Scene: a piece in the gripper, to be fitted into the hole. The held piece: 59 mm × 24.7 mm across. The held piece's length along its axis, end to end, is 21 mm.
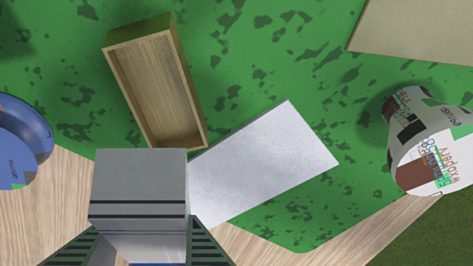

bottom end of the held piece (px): (153, 187)
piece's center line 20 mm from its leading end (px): (150, 244)
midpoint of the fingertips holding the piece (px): (152, 230)
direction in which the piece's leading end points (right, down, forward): [0.01, -0.91, 0.42]
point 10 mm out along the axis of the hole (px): (159, 116)
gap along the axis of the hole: 54 mm
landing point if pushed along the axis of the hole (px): (162, 99)
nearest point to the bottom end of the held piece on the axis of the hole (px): (151, 191)
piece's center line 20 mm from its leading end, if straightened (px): (148, 235)
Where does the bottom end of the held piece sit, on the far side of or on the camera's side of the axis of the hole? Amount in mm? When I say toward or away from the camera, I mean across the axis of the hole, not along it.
camera's side, 2 mm
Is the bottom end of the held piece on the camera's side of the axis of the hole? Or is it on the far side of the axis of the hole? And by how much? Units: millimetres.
camera's side, 2 mm
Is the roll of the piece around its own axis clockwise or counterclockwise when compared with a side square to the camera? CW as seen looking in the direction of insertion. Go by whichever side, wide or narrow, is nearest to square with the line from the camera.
counterclockwise
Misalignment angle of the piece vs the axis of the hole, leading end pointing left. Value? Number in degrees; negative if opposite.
+3
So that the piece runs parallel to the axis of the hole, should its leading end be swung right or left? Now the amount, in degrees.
right, 3°
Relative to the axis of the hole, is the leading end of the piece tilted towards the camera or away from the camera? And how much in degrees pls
towards, 21°
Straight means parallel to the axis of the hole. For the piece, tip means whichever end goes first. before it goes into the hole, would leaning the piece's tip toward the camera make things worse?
yes
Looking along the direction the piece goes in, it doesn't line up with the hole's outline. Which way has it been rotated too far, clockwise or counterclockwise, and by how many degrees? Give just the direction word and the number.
clockwise 15
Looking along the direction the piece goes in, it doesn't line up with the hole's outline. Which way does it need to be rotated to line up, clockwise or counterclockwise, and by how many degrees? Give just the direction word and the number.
counterclockwise 15
